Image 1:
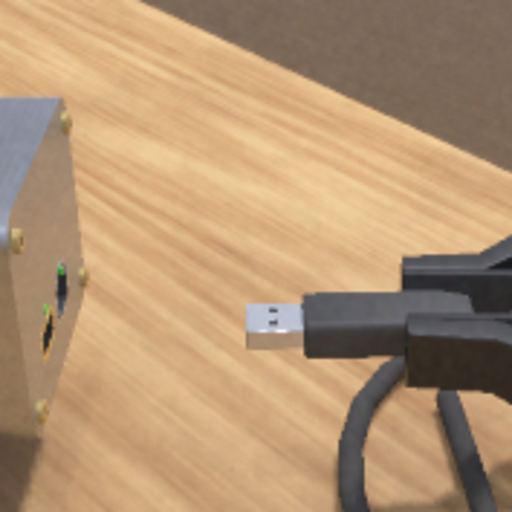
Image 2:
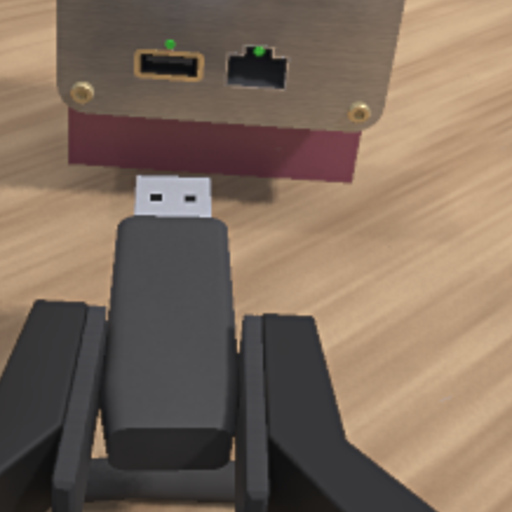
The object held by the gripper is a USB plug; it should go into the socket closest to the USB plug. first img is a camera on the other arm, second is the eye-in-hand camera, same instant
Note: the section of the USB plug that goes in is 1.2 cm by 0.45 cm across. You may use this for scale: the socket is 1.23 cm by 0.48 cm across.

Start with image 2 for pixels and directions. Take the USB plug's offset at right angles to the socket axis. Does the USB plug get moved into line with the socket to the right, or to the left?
left
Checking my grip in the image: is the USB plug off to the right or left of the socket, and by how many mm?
Right, 3.4 mm
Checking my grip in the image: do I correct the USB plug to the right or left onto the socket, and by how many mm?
Left, 3.4 mm
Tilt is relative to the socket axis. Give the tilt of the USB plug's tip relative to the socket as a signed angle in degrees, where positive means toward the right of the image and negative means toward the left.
-3.4°
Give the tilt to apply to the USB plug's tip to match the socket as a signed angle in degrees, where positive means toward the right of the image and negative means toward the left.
+3.4°
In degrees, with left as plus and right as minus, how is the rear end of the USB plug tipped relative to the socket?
-3.4°
